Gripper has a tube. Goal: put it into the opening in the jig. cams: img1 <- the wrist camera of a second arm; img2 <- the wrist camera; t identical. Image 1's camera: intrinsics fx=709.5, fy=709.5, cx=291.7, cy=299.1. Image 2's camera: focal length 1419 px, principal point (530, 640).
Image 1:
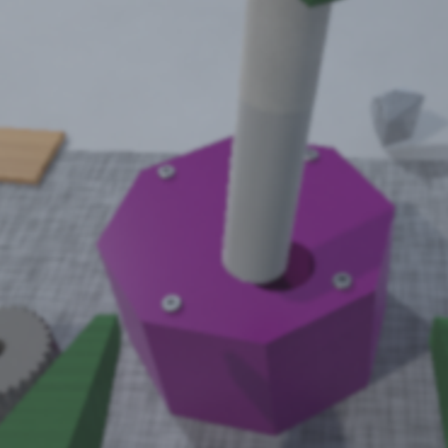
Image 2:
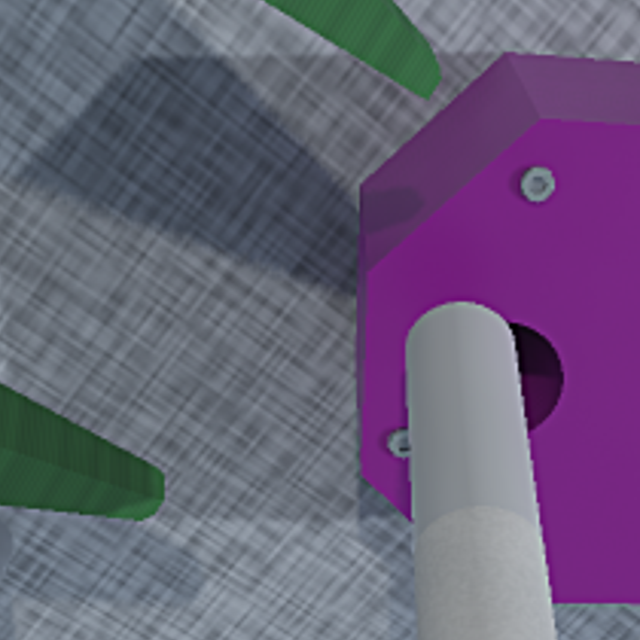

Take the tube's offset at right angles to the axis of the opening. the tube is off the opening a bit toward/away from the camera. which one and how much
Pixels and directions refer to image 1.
toward, 11.8 mm
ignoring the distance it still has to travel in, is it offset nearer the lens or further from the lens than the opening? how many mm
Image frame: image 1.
nearer the lens, 11.8 mm
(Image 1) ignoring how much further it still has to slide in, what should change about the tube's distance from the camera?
make it farther
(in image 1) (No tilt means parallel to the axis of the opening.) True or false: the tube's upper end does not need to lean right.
true
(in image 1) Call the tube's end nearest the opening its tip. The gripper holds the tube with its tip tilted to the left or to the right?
The tip is tilted to the left.
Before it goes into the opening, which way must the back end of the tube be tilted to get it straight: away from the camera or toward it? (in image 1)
The back end must be tilted 4° toward the camera.
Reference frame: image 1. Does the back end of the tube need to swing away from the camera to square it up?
No
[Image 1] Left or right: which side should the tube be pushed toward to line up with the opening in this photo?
right
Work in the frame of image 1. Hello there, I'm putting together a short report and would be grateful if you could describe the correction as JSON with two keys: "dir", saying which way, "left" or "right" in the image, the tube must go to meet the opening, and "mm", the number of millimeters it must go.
{"dir": "right", "mm": 6.1}
